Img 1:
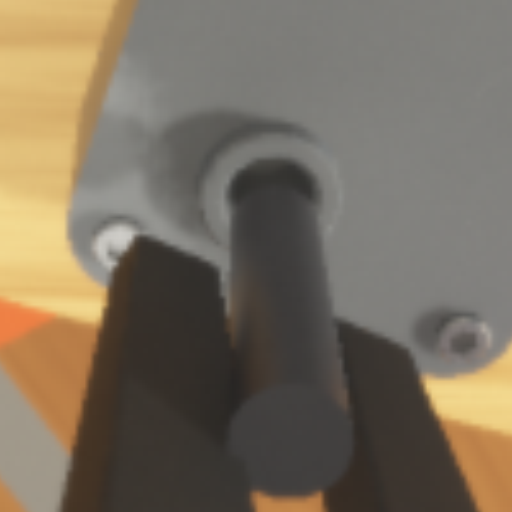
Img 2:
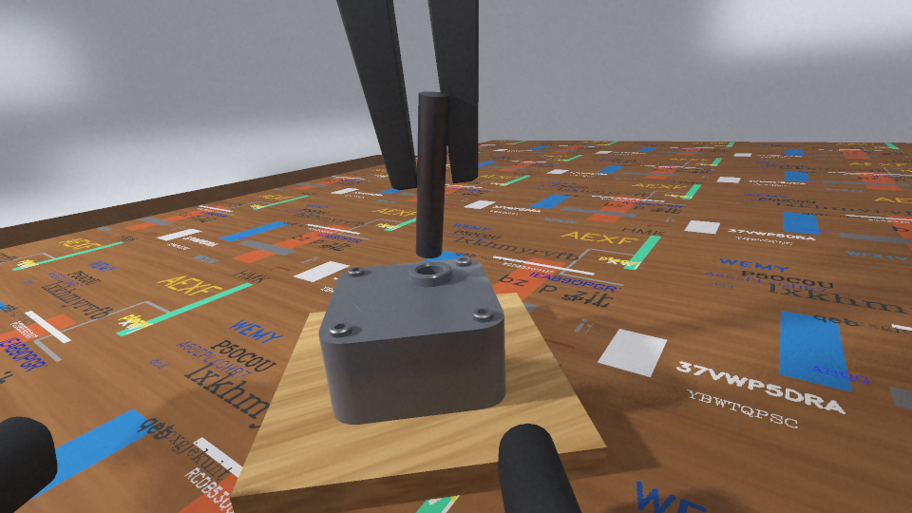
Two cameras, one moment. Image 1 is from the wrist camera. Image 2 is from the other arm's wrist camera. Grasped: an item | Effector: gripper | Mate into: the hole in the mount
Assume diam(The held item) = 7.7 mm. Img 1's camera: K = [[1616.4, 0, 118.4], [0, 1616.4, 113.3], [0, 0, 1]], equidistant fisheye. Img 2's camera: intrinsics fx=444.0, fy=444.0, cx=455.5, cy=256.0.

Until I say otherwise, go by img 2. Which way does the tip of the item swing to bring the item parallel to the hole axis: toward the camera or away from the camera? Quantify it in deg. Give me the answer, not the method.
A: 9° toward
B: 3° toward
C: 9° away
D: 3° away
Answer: A
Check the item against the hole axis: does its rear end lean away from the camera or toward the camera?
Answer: toward
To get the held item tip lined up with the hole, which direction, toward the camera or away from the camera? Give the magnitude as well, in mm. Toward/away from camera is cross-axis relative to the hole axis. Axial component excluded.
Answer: 0.0 mm
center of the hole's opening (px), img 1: (270, 201)
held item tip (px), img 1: (274, 228)
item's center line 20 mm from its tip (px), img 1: (280, 307)
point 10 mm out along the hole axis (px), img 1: (277, 255)
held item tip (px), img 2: (428, 252)
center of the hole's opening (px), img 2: (430, 268)
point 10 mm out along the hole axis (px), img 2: (427, 236)
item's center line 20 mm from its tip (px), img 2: (431, 187)
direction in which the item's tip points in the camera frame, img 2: [-0.06, 0.88, 0.48]
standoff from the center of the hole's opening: 5.2 mm
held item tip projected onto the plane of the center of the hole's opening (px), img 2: (430, 268)
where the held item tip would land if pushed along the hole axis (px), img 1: (270, 201)
